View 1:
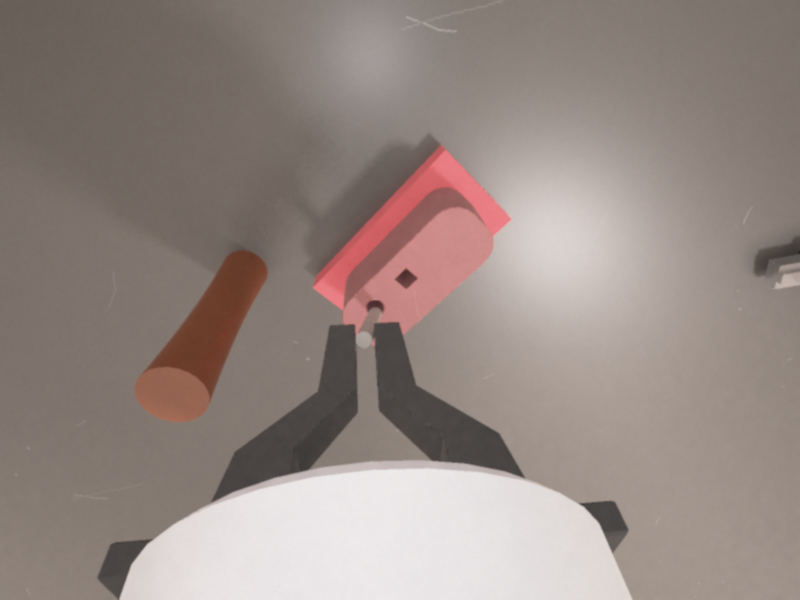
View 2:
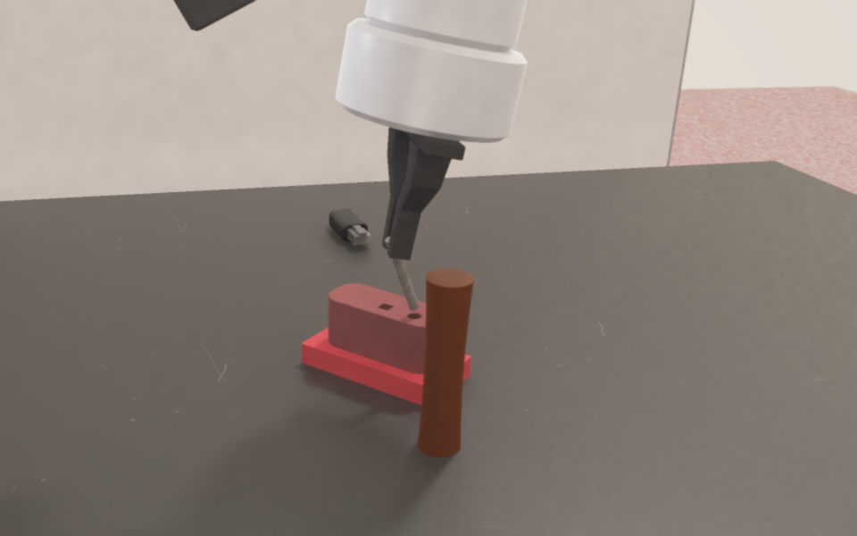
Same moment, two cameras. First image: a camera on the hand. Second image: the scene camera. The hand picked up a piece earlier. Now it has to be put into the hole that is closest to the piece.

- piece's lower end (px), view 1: [375, 313]
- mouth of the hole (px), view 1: [375, 308]
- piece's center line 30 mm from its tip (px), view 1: [367, 332]
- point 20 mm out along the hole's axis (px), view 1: [375, 339]
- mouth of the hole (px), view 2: [414, 315]
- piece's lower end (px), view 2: [414, 308]
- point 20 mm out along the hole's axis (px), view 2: [416, 276]
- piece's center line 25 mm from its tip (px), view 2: [399, 264]
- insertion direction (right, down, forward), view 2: [-0.05, 0.92, 0.38]
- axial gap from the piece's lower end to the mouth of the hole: 4 mm
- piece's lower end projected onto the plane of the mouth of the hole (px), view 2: [414, 315]
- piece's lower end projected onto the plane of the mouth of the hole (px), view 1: [375, 308]
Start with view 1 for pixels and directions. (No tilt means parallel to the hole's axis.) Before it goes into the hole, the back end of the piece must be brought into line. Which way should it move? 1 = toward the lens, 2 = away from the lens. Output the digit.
2
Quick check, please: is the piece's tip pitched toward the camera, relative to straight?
No
